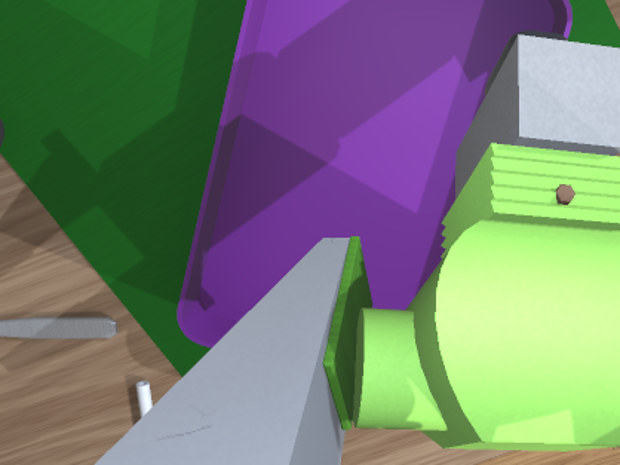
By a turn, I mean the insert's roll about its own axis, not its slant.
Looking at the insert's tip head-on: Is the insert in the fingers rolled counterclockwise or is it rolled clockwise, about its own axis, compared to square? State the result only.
counterclockwise
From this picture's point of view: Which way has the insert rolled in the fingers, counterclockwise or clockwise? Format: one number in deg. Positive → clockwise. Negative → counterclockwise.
16.7
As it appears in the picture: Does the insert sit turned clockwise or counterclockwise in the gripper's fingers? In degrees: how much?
16.7 deg clockwise
